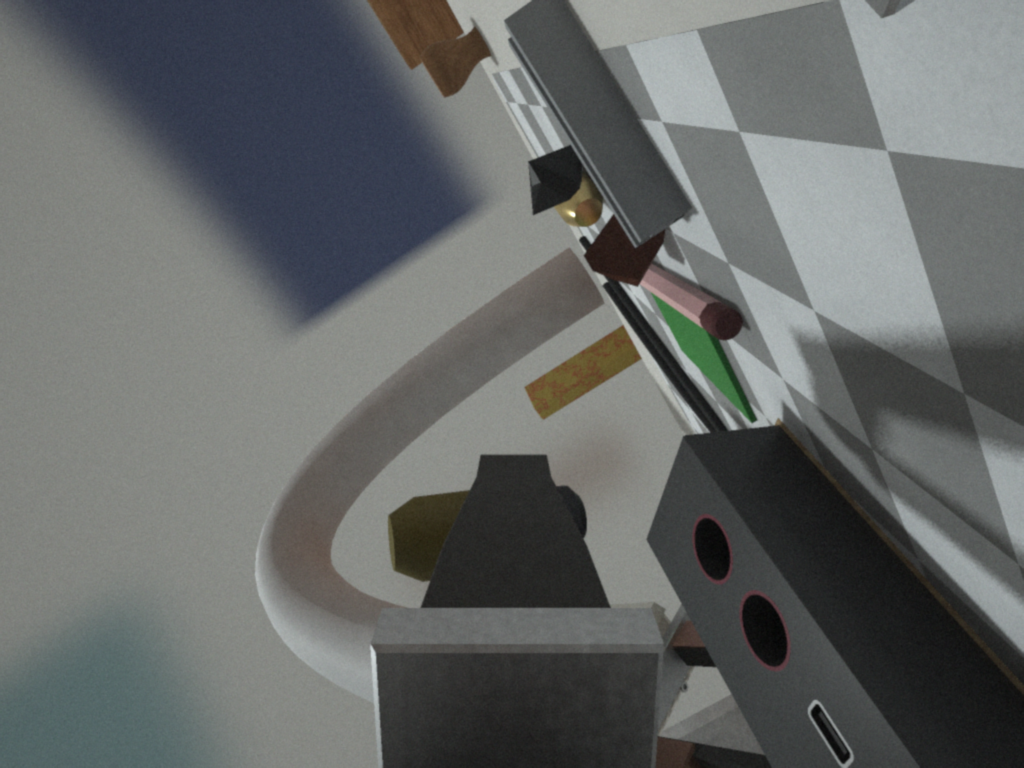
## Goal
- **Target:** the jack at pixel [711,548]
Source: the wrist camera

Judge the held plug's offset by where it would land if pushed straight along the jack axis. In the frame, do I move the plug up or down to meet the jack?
down
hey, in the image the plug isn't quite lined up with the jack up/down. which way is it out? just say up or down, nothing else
up
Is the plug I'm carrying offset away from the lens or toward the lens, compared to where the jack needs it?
It's offset toward the lens.
